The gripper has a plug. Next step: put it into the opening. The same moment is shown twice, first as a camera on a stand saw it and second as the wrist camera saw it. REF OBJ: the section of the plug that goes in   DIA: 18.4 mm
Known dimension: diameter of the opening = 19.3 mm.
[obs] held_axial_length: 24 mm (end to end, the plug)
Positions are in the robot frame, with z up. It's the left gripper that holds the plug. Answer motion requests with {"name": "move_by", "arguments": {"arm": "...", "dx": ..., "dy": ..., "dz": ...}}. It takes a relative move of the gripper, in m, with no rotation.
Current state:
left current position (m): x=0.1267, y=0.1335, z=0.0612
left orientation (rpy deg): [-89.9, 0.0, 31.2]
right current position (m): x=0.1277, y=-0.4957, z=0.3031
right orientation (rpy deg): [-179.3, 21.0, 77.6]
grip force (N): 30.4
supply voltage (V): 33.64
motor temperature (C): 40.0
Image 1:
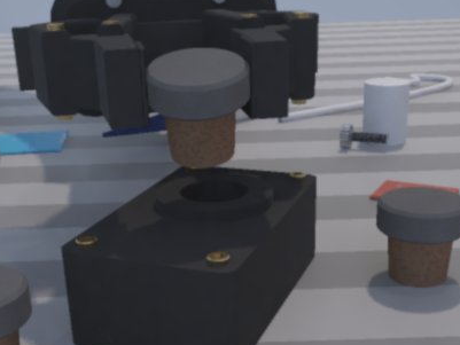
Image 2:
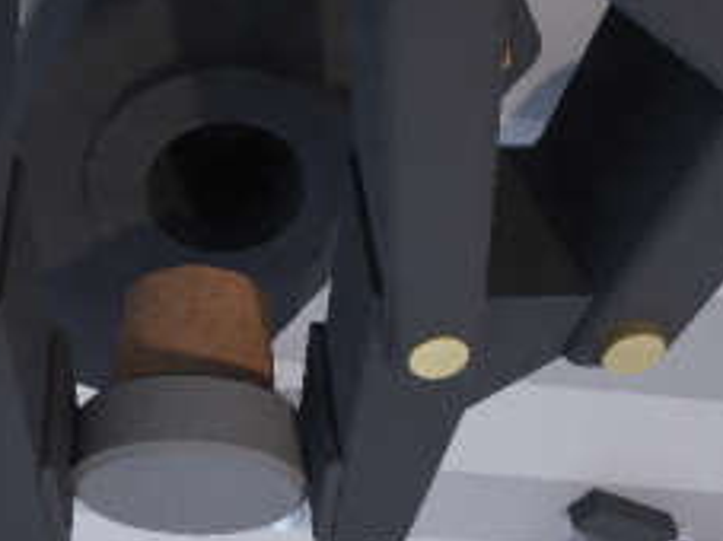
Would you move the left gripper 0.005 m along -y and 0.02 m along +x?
{"name": "move_by", "arguments": {"arm": "left", "dx": 0.0200, "dy": -0.0050, "dz": 0.0000}}
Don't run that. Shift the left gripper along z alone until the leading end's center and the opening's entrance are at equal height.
{"name": "move_by", "arguments": {"arm": "left", "dx": 0.0000, "dy": 0.0000, "dz": -0.0130}}
